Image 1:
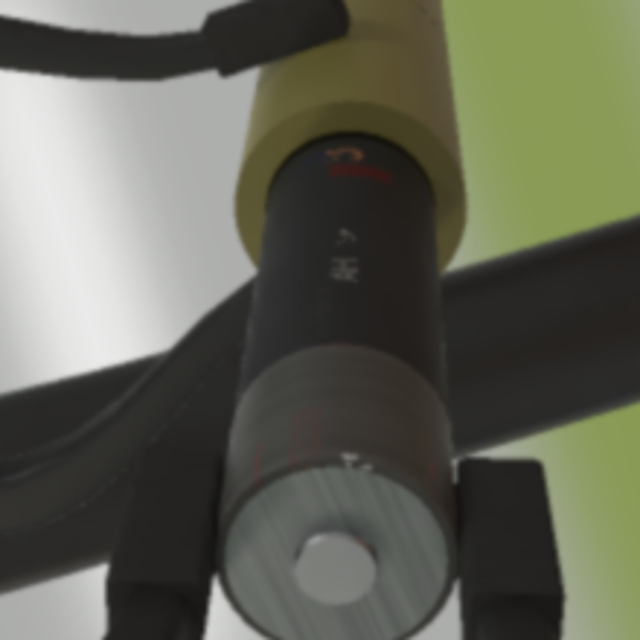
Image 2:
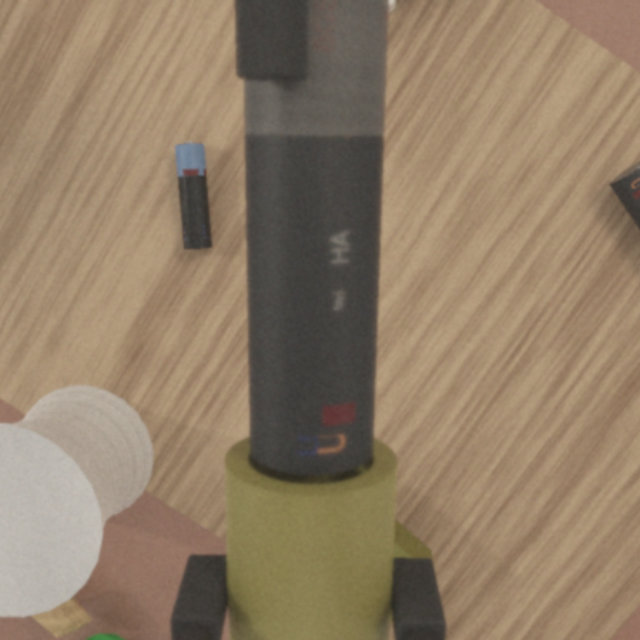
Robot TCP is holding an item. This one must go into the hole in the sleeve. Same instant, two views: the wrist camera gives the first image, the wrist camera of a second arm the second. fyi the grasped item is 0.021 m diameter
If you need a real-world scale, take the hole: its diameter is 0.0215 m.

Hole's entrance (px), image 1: [350, 209]
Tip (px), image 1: [350, 214]
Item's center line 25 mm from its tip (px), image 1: [346, 309]
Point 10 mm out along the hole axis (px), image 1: [349, 244]
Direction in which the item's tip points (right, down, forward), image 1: [0.02, -0.36, 0.93]
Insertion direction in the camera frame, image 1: [0.02, -0.36, 0.93]
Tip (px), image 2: [311, 450]
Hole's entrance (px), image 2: [311, 457]
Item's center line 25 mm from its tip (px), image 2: [312, 306]
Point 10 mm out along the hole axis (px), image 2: [311, 402]
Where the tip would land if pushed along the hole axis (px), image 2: [311, 457]
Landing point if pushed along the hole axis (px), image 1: [350, 210]
